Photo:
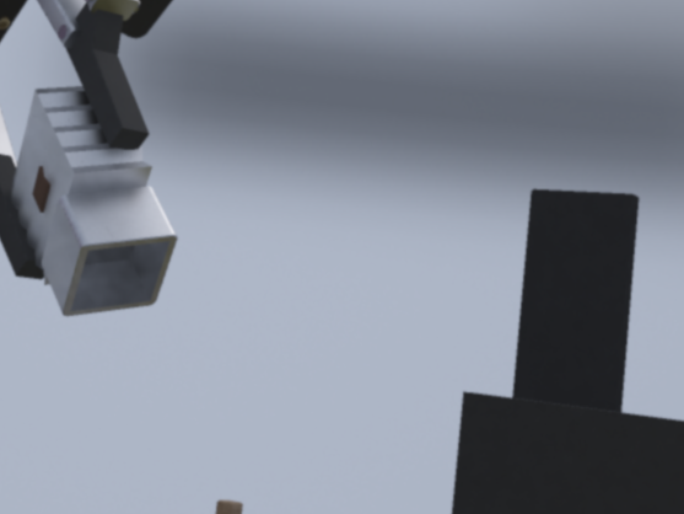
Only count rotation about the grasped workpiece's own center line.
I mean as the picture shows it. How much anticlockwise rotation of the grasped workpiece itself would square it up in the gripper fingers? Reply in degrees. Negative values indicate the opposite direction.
-18.2

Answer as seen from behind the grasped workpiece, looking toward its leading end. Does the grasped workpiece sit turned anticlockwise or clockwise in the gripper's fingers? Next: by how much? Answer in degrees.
Clockwise, 18.2 degrees

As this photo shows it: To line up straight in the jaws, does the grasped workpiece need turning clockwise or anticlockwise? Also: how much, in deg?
Clockwise, 18.2 degrees

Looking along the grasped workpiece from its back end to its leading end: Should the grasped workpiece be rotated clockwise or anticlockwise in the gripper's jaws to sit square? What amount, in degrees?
Anticlockwise, 18.2 degrees
